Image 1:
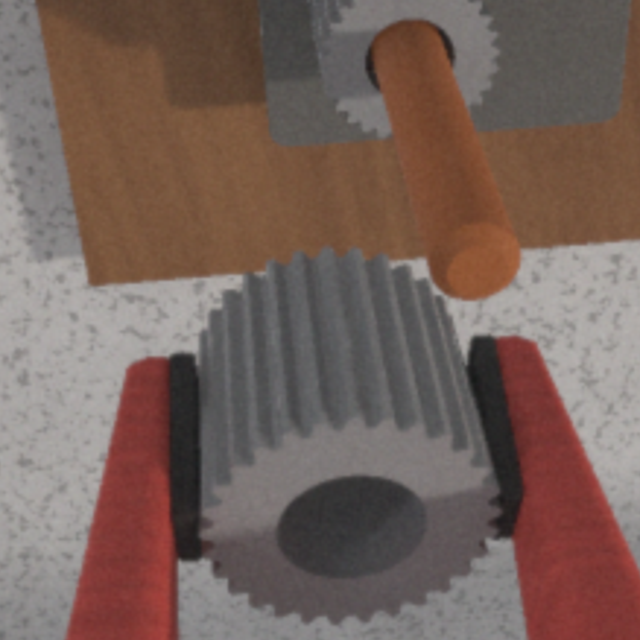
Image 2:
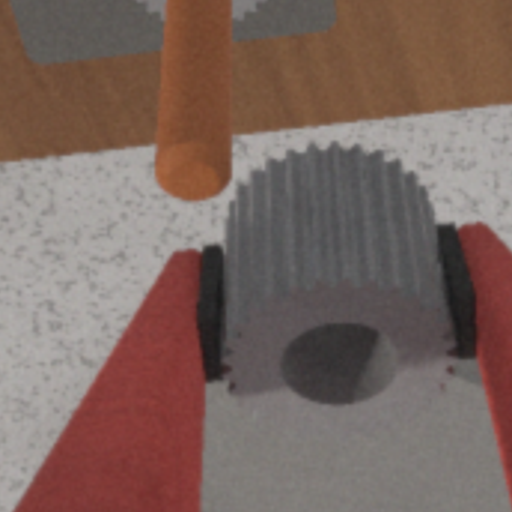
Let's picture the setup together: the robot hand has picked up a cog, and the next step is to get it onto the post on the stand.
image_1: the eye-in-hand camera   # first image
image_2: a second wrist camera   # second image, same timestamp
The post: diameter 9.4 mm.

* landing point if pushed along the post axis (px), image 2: (324, 165)
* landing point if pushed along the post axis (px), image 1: (318, 286)
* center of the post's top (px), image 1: (478, 272)
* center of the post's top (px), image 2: (193, 181)
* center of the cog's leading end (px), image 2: (329, 225)
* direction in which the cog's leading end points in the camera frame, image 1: [-0.11, -0.60, 0.79]
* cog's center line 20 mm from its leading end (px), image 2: (339, 356)
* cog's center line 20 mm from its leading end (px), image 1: (350, 517)
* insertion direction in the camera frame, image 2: [-0.04, -0.65, 0.75]
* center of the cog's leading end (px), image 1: (327, 351)
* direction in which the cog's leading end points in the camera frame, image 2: [-0.03, -0.62, 0.78]
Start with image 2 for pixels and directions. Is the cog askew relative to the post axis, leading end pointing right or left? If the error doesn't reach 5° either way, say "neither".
neither
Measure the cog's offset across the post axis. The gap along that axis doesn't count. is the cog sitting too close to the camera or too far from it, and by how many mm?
too close to the camera, 2 mm
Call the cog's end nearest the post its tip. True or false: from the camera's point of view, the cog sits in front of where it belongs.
True
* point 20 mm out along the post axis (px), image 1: (520, 404)
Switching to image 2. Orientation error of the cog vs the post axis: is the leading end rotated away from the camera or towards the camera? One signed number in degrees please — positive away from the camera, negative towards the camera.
2
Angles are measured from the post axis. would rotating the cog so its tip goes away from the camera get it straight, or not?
no
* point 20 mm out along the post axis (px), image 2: (188, 305)
